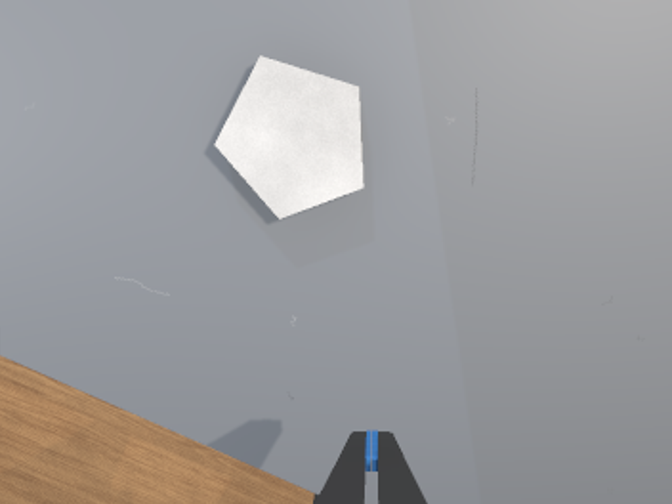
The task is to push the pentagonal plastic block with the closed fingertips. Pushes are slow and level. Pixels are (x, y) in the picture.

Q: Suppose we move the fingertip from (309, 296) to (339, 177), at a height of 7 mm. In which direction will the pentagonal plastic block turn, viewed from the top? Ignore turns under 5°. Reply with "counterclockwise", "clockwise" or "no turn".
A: counterclockwise

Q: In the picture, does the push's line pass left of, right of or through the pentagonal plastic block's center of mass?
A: Right of it

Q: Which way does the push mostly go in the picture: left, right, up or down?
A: up
